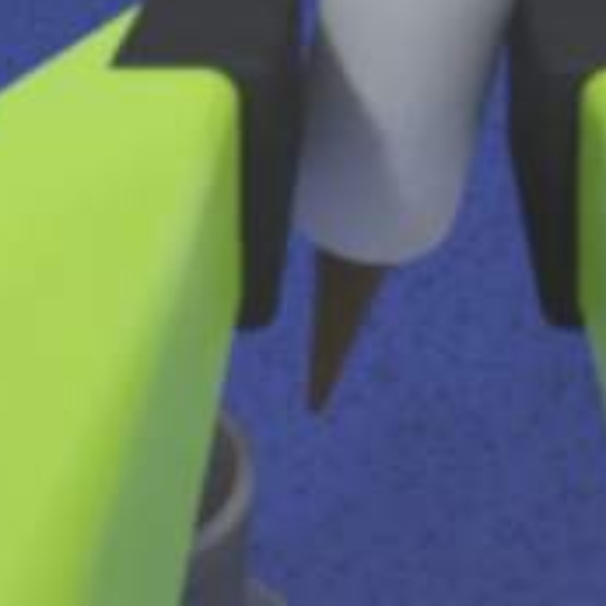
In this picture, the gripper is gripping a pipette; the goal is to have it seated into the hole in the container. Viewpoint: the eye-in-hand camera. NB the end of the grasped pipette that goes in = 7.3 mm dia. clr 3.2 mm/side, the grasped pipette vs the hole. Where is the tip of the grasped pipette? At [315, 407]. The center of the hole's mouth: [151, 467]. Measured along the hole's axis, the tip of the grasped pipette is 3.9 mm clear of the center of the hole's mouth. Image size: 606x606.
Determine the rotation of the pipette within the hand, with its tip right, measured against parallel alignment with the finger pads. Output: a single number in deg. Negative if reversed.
-11
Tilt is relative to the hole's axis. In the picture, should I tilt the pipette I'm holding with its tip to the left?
No
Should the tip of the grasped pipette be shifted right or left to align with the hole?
left
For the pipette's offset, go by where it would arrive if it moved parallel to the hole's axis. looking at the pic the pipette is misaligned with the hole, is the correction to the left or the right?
to the left
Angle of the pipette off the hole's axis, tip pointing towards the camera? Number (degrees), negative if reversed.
0
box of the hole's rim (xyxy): [63, 396, 237, 543]
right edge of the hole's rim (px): [238, 470]
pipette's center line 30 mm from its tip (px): [383, 134]
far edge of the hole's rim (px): [158, 396]
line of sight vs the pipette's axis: 39°
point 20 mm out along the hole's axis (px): [156, 291]
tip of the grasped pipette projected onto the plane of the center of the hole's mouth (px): [312, 439]
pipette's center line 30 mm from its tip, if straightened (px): [342, 129]
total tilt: 6°
